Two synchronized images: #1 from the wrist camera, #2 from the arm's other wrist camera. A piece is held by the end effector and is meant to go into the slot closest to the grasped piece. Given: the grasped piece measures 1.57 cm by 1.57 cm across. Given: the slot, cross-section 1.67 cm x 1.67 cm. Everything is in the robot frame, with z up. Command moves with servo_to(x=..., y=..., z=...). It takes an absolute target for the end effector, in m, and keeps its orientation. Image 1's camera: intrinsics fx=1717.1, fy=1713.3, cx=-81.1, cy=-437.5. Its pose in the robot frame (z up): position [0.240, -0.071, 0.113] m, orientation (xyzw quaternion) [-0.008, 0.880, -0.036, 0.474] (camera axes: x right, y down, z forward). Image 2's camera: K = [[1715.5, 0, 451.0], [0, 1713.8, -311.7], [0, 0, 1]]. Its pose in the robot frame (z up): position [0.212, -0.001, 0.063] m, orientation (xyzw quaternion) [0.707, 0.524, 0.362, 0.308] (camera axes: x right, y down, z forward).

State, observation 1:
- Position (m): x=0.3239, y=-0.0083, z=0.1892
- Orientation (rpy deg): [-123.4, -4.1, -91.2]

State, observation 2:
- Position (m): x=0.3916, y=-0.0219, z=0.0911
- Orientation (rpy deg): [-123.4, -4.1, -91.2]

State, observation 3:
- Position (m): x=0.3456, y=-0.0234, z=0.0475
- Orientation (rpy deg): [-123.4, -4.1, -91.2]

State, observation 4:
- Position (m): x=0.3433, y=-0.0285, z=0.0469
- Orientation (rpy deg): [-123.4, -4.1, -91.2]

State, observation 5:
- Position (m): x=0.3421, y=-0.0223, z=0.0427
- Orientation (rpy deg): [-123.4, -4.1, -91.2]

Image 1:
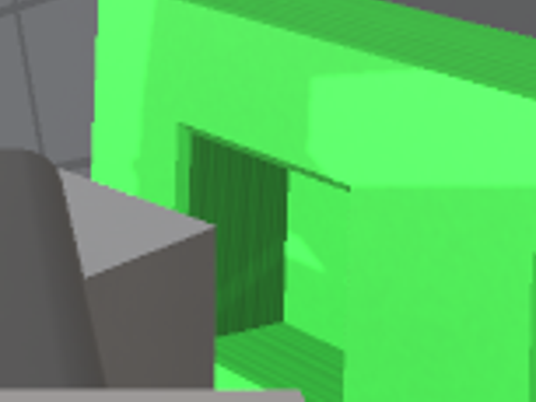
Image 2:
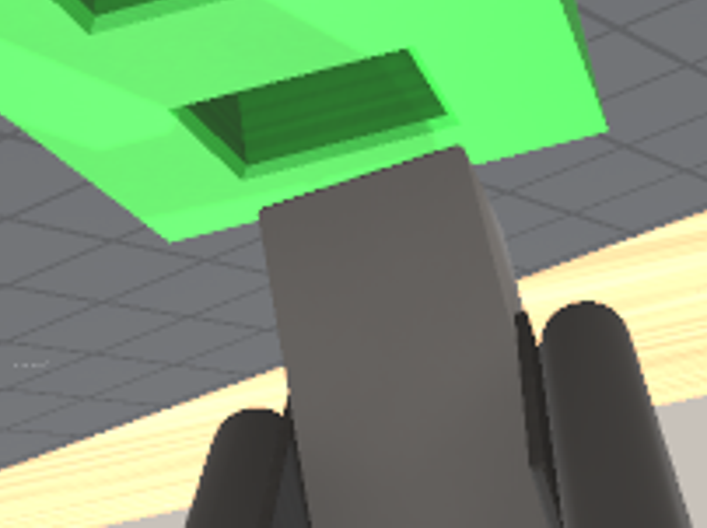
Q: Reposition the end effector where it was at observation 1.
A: servo_to(x=0.3239, y=-0.0083, z=0.1892)

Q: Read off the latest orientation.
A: [-123.4, -4.1, -91.2]
